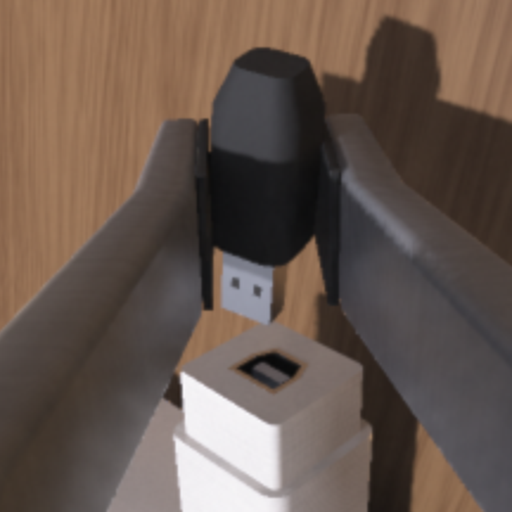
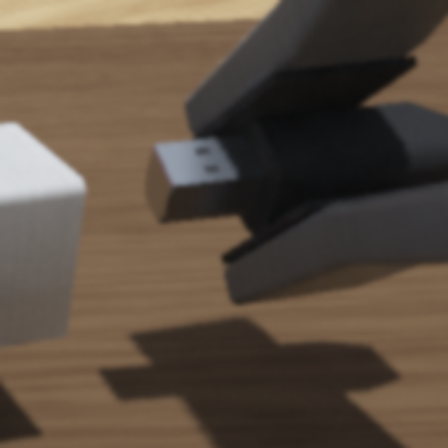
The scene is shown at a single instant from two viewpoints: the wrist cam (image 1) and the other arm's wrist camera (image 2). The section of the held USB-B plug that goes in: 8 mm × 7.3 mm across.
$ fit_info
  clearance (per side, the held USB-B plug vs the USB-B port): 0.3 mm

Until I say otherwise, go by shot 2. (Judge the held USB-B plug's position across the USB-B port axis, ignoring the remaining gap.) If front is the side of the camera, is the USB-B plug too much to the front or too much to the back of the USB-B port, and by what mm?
Too much to the front, 3.4 mm.

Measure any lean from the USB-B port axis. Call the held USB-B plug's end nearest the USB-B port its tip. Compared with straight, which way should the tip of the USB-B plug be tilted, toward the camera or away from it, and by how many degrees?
Toward the camera, 8.1°

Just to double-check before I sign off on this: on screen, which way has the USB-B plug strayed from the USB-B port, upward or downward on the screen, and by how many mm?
Upward, 3.2 mm

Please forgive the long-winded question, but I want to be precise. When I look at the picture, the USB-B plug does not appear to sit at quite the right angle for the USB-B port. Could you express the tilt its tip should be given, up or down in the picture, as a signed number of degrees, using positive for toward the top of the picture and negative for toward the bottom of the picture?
-1.5°
